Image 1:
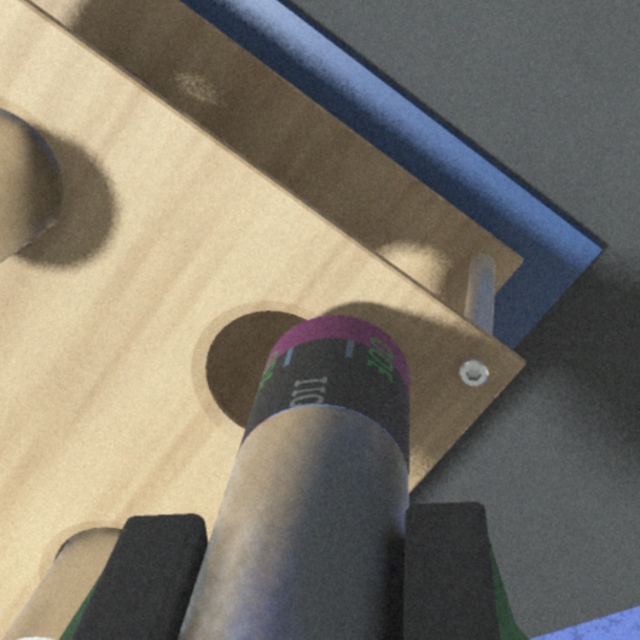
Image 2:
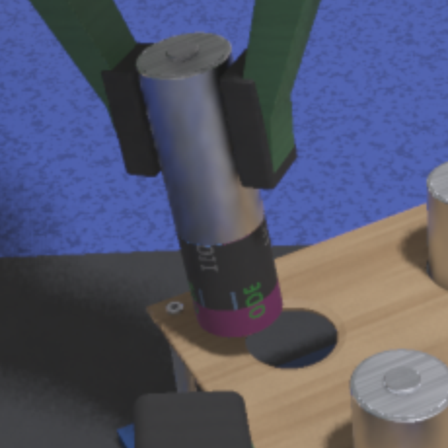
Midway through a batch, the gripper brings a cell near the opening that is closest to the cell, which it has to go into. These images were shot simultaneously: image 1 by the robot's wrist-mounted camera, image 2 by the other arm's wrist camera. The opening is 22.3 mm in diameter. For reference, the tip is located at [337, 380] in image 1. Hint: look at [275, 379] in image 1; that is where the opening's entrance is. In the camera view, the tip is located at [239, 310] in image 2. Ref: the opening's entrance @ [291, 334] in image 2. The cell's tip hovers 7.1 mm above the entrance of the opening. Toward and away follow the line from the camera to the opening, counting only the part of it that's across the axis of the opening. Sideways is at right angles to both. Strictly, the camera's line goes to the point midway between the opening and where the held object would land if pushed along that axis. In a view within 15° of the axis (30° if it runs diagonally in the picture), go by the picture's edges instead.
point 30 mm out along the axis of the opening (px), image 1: [221, 488]
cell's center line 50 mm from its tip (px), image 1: [299, 613]
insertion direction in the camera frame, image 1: [0.08, -0.38, 0.92]
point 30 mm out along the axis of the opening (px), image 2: [281, 234]
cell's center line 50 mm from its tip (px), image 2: [200, 132]
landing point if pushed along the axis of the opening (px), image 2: [242, 333]
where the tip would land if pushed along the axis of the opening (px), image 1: [345, 358]
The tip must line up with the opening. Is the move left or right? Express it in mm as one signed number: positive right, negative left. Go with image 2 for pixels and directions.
11.6
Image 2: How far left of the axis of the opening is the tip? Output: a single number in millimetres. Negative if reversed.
11.6
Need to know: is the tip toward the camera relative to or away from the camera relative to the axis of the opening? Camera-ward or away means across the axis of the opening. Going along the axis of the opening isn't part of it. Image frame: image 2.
away
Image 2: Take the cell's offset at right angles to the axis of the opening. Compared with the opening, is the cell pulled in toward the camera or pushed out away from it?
Pushed out
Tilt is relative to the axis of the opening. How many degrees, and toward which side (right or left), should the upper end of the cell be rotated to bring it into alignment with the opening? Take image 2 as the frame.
5° to the right
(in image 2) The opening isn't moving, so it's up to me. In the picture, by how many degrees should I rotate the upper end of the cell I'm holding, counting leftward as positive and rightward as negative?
-5°
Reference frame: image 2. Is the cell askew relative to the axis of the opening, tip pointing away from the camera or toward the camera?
toward
